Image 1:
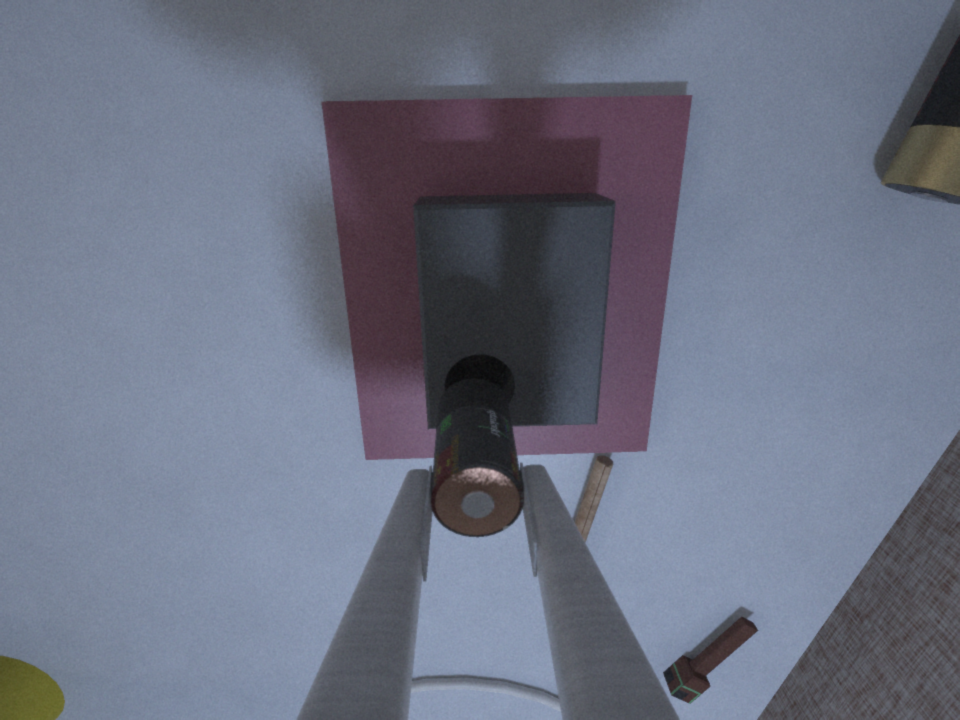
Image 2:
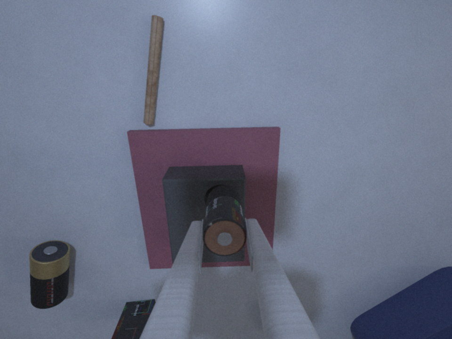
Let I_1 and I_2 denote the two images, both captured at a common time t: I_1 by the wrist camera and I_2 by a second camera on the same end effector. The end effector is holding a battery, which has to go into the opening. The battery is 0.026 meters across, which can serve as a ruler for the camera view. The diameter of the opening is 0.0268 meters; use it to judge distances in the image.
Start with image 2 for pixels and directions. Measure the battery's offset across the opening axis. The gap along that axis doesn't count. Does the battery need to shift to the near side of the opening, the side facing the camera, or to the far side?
far
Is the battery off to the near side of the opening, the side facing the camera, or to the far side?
near
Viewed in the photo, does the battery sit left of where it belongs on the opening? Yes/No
No
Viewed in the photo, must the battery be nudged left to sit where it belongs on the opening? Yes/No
Yes
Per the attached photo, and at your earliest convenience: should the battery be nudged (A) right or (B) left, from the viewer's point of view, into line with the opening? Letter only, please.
B
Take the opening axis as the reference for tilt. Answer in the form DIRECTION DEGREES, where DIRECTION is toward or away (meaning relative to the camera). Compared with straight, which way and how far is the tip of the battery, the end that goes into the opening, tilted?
away 2.3
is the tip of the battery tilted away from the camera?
yes
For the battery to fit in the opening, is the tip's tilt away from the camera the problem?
Yes
